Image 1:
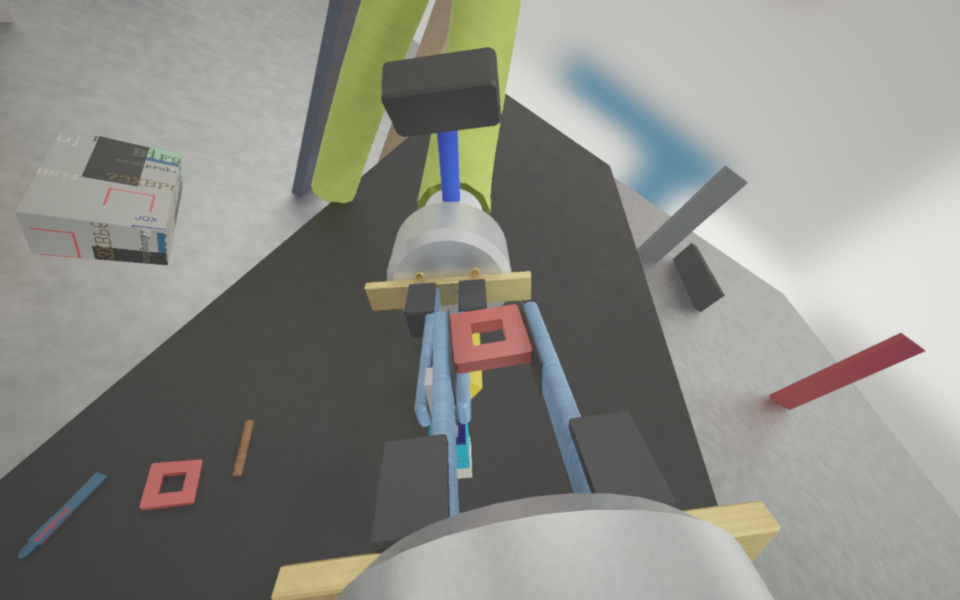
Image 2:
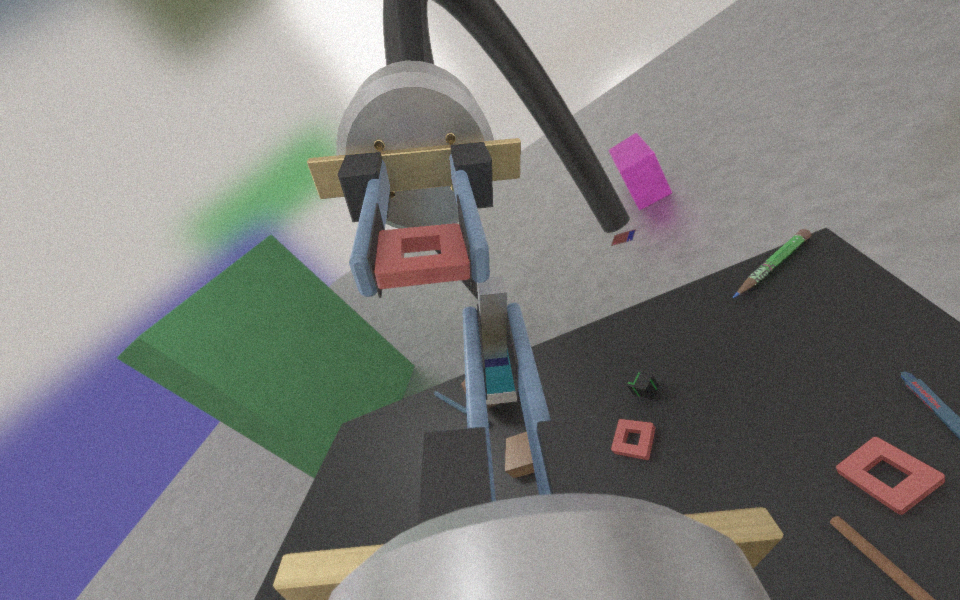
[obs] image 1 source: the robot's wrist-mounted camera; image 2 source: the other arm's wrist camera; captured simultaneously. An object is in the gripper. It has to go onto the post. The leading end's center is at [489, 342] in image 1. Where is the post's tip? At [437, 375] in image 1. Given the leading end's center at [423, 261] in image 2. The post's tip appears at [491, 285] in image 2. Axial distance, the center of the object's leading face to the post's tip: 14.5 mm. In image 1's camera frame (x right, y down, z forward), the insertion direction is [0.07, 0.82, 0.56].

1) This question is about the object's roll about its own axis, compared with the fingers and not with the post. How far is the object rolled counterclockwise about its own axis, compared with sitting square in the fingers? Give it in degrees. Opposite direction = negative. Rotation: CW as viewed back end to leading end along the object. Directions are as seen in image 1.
+2
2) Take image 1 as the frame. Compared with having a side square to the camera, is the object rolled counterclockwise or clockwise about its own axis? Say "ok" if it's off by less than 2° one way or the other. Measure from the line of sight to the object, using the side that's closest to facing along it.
Counterclockwise
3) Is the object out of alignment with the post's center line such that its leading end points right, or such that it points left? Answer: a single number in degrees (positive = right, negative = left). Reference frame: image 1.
+2
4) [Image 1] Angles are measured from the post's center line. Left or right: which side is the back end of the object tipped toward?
Left
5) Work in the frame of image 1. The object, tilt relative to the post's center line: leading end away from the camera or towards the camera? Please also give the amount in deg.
Away, 3°
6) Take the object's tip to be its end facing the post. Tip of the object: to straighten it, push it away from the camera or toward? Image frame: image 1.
Toward
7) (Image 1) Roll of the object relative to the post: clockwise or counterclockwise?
Counterclockwise
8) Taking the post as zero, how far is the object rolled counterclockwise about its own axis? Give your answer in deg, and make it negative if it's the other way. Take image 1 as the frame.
+4
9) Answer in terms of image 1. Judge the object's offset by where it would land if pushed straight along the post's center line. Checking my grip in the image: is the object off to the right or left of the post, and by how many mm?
Right, 23.0 mm
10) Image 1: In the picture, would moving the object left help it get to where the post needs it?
Yes
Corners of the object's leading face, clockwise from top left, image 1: [452, 325], [517, 314], [533, 362], [457, 375]
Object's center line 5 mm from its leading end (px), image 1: [488, 333]
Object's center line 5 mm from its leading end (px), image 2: [421, 248]
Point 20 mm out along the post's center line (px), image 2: [489, 238]
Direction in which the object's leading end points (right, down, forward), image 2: [0.02, 0.79, 0.61]
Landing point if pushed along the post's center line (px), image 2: [429, 293]
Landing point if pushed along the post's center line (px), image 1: [491, 368]
